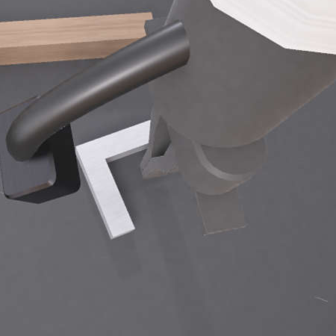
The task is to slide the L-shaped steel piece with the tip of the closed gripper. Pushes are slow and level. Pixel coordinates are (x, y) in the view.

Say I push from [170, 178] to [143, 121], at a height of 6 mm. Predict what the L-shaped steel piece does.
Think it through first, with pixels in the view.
In the view, it goes mostly up.
The center of mass is at [127, 159].
The push's line passes right of the center of mass.
Pushing up, right of the center of mass, turns it counterclockwise.
Answer: It slides, and turns counterclockwise by about 25° (seen from above).
